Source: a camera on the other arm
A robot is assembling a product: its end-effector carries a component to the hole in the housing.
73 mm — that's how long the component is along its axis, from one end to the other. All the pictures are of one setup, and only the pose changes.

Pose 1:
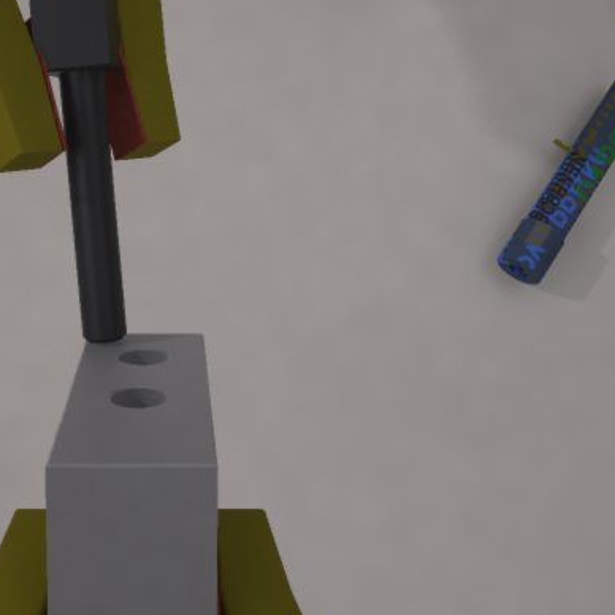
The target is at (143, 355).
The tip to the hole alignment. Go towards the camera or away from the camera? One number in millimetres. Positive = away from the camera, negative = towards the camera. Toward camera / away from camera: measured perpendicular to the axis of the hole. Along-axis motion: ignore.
-8

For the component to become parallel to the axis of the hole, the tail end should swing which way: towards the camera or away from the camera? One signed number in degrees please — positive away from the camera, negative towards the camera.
-5

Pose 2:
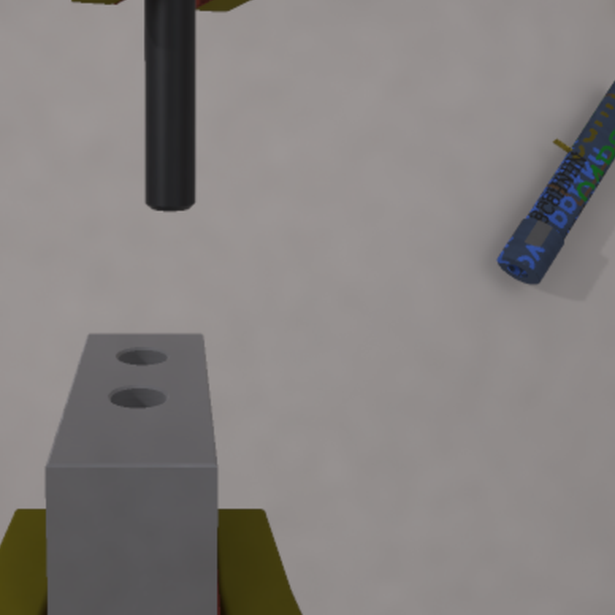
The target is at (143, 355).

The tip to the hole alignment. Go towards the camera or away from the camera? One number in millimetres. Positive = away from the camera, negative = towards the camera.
7

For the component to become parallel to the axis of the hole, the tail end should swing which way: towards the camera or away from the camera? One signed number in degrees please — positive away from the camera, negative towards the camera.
0

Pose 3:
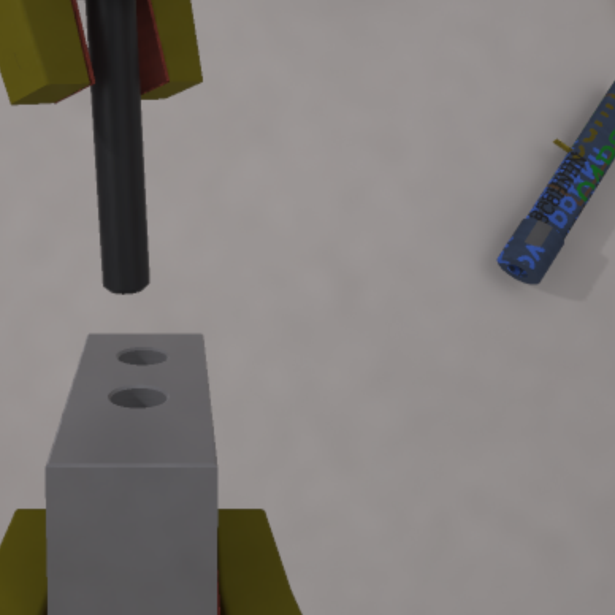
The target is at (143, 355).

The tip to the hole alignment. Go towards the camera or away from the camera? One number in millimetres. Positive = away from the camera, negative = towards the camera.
1

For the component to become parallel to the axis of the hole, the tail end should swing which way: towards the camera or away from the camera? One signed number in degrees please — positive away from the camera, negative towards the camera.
4

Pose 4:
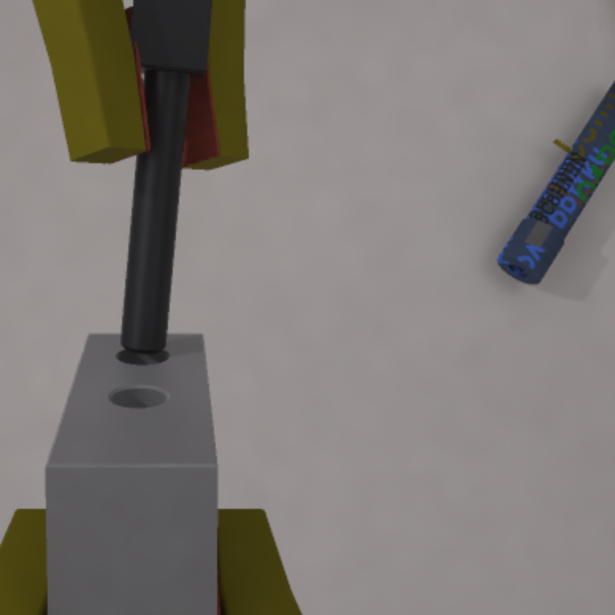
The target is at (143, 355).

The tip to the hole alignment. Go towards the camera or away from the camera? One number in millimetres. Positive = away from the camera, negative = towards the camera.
-2

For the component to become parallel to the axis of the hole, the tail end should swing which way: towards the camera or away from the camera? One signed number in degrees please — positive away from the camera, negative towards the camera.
-5

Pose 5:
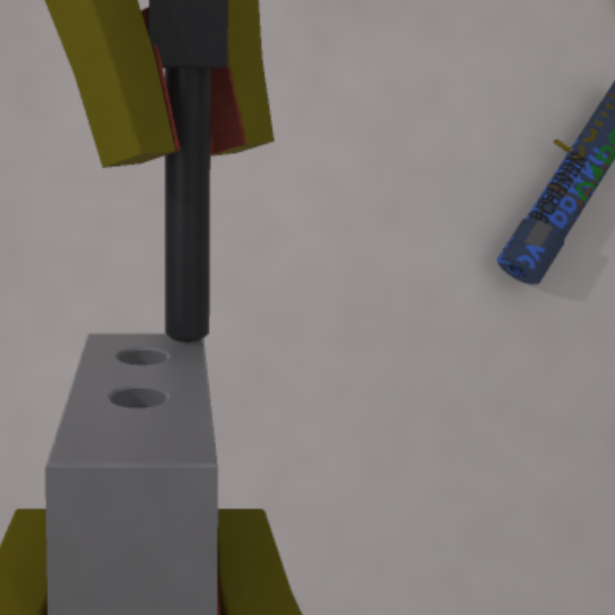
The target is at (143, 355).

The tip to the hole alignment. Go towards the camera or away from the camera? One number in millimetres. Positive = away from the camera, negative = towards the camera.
-7

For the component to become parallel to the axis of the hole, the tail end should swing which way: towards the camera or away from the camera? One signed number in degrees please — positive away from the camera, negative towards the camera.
0

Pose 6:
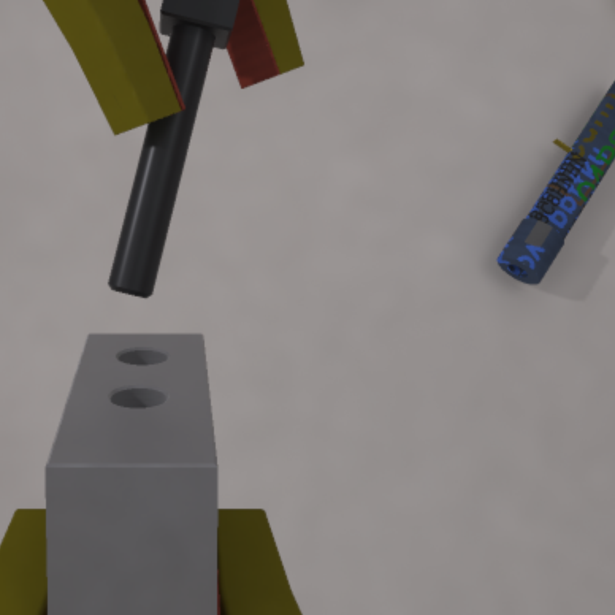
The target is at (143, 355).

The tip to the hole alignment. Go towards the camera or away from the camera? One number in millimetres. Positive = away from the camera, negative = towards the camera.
-3

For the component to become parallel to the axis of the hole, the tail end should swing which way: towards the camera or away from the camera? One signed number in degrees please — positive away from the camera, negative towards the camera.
-14

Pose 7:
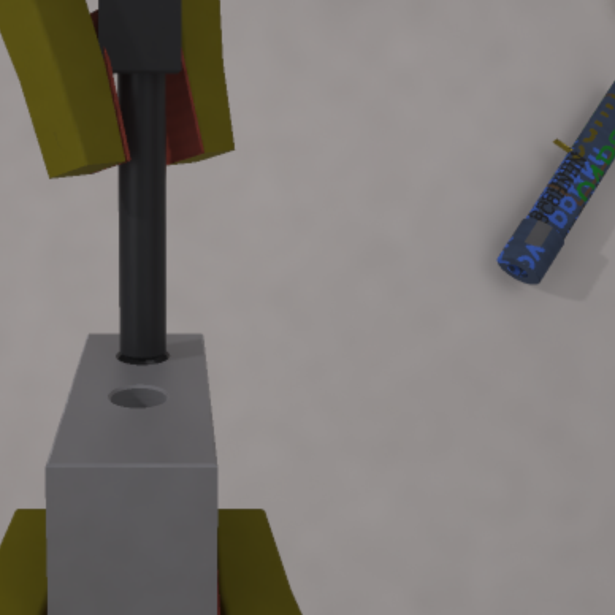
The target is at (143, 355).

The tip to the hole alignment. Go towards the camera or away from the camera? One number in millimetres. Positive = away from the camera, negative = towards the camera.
0

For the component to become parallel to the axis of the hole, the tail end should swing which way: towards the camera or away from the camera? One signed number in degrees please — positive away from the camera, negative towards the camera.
0

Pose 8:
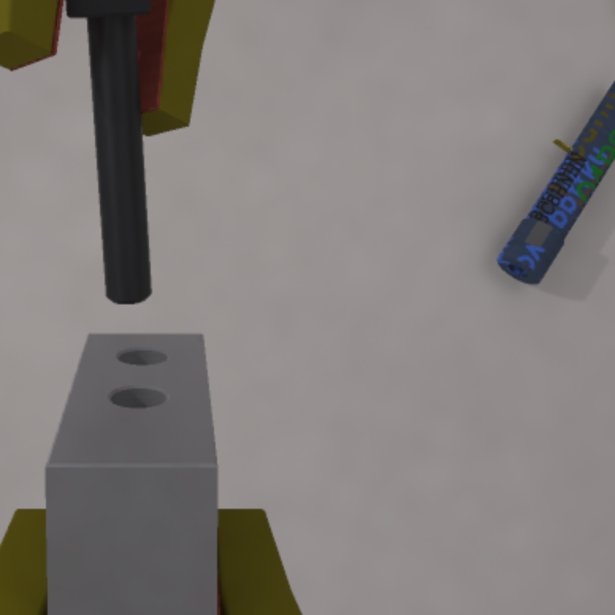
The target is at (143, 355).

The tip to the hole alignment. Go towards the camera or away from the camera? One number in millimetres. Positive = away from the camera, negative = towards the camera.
-2

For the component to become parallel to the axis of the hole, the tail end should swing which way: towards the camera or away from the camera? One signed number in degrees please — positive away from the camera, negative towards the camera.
3
